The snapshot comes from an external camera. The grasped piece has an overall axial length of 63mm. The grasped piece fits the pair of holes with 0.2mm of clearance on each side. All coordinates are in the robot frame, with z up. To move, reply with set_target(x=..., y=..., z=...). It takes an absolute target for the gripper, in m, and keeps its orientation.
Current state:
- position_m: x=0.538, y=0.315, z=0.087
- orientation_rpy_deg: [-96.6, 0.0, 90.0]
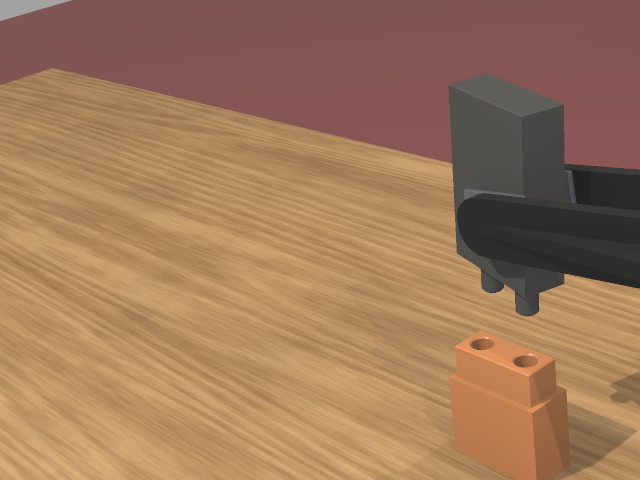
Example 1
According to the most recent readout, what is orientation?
[-96.6, 0.0, 90.0]

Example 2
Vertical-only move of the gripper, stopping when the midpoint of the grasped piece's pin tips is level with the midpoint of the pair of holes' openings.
set_target(x=0.538, y=0.315, z=0.068)
